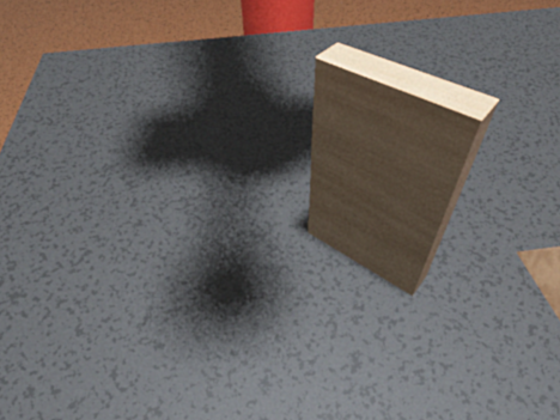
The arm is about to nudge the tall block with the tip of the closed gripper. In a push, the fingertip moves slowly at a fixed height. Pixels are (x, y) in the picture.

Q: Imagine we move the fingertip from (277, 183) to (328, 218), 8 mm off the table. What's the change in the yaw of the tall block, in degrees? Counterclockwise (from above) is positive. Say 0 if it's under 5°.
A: 0

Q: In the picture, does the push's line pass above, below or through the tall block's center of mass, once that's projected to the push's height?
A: Through it

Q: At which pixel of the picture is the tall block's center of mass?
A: (379, 183)

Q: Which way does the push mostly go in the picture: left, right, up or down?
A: right
